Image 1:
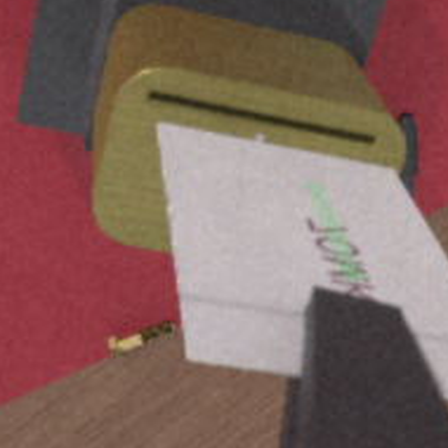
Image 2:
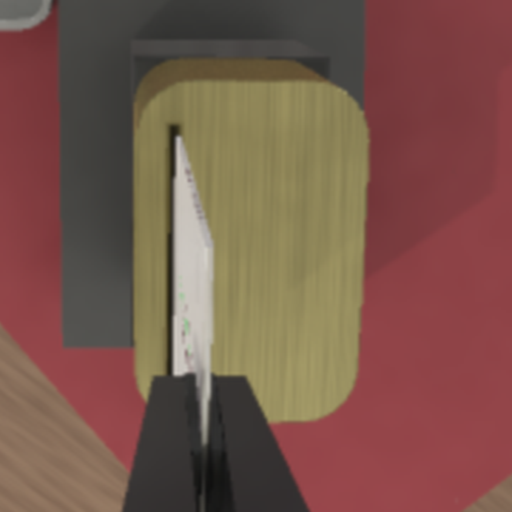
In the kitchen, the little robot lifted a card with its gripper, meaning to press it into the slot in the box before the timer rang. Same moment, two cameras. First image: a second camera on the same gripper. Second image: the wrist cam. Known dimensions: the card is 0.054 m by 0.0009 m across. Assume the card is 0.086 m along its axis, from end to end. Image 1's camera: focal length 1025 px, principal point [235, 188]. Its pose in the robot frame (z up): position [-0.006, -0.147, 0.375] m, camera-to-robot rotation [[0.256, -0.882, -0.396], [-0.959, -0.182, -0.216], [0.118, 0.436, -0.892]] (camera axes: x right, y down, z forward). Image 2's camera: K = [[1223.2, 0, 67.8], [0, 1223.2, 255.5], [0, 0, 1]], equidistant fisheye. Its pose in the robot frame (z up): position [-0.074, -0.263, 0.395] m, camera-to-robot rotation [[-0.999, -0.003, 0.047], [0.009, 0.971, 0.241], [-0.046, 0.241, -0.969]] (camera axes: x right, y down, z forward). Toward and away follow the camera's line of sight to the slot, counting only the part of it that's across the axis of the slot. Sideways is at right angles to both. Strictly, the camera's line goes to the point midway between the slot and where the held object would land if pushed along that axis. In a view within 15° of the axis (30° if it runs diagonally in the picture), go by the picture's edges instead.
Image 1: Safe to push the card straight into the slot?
Yes. It's lined up and straight, so guide it straight in.

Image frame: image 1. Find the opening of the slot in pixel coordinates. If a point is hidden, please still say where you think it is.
[265, 119]

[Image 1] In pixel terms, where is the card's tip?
[277, 147]

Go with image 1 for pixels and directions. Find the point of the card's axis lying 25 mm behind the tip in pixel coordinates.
[297, 197]

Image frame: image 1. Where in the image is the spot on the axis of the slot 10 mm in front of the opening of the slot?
[271, 136]

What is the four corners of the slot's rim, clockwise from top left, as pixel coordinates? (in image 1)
[151, 92], [376, 138], [373, 146], [149, 100]

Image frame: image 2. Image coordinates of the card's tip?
[177, 278]

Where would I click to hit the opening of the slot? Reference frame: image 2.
[173, 261]

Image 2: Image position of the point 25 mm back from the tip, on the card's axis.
[182, 317]

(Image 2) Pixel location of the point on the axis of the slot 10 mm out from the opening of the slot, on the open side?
[175, 274]

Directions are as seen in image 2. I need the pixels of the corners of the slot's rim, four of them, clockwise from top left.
[169, 126], [180, 126], [177, 389], [166, 389]

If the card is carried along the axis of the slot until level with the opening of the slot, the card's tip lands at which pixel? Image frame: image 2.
[173, 258]

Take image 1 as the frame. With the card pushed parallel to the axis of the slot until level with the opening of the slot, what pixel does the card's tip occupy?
[267, 120]

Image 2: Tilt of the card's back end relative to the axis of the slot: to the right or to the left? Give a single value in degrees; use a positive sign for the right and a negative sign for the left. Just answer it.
0
